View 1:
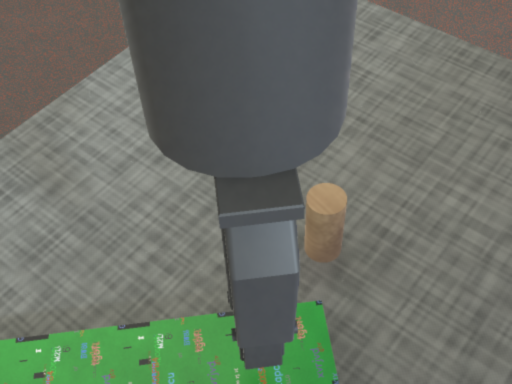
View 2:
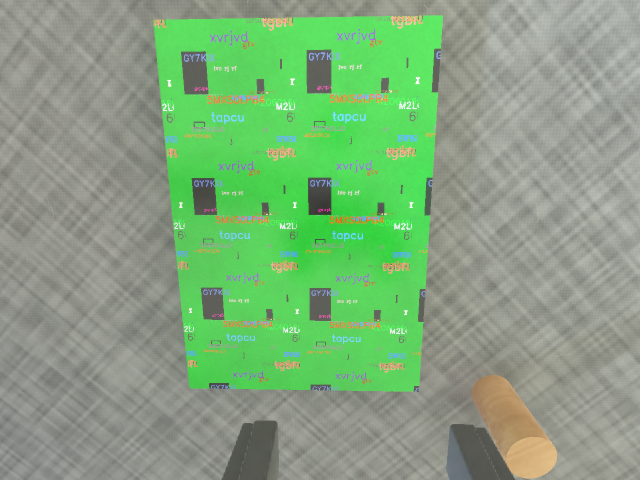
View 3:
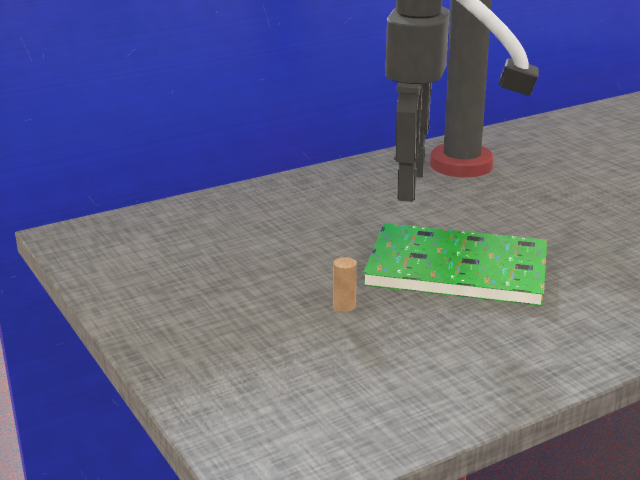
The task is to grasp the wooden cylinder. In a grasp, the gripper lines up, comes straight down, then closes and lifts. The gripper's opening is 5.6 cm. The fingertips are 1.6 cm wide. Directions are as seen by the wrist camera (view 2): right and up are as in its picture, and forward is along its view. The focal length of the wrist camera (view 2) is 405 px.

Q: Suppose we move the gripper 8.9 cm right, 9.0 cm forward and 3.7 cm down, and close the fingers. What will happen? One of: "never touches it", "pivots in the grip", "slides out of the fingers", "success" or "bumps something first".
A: success
